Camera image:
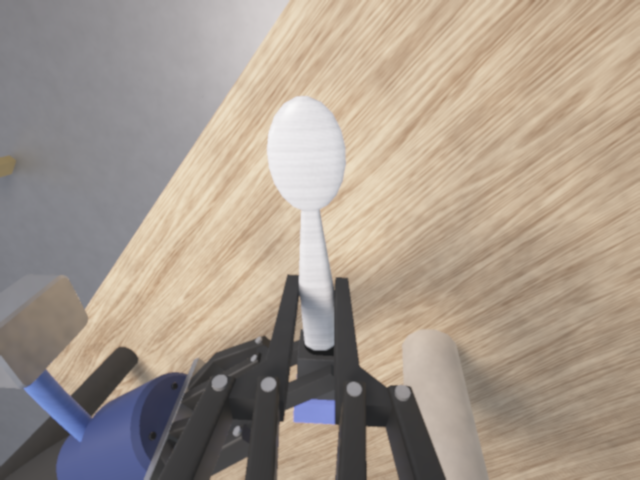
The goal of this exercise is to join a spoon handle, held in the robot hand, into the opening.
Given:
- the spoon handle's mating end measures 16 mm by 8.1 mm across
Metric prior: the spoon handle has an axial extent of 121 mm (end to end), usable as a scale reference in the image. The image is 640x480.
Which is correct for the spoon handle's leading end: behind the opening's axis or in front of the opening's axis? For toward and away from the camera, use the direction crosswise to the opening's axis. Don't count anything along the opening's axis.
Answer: In front

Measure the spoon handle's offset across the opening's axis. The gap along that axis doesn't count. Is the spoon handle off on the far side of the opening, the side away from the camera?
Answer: No

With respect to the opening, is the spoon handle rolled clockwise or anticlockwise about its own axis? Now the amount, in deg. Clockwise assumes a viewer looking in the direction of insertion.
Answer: 0°

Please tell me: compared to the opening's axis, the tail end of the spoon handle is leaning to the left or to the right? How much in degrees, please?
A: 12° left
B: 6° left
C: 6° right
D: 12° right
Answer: B

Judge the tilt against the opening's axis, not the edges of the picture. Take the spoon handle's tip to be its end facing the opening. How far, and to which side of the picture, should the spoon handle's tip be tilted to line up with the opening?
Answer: 6° to the left

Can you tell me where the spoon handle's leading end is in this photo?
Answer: [320, 346]

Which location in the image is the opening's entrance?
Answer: [324, 344]

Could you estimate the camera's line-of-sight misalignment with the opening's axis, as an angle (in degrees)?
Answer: 40°

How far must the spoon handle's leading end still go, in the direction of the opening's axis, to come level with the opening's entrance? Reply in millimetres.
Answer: 6 mm

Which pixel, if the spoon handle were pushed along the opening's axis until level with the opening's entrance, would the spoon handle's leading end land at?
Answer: [320, 353]

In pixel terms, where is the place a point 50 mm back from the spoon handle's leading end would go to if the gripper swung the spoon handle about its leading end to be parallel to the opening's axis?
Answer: [326, 270]
